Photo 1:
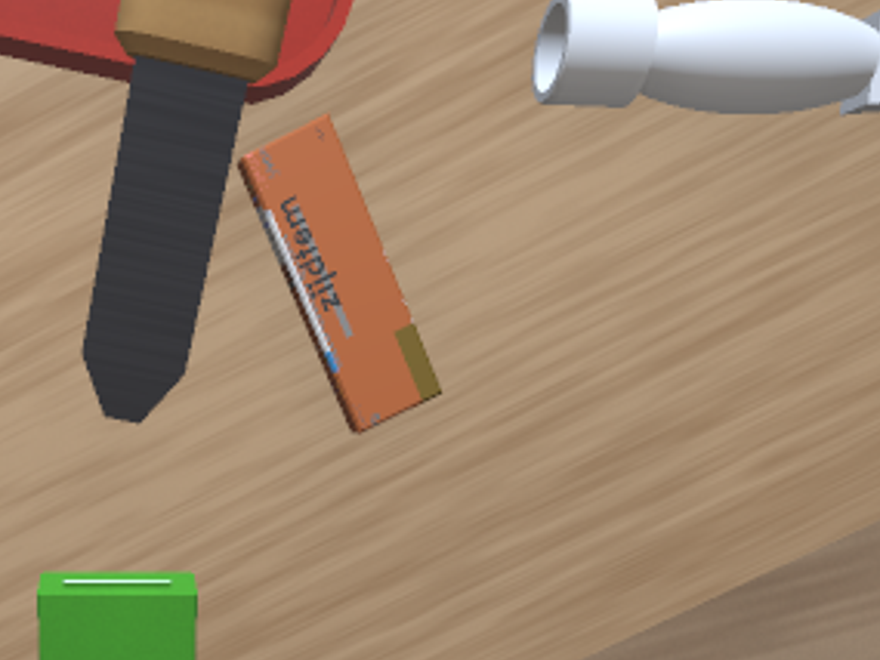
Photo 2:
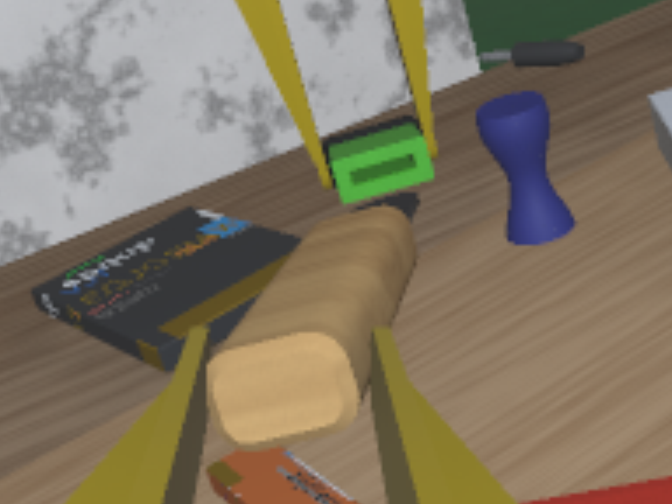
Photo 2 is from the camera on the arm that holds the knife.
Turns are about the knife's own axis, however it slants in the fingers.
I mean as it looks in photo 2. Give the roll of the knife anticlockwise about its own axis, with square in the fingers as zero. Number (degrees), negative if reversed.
17
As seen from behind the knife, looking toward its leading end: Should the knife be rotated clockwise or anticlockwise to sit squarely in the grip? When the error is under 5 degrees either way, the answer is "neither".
Clockwise
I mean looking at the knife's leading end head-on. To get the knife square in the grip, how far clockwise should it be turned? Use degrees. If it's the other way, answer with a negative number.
-17
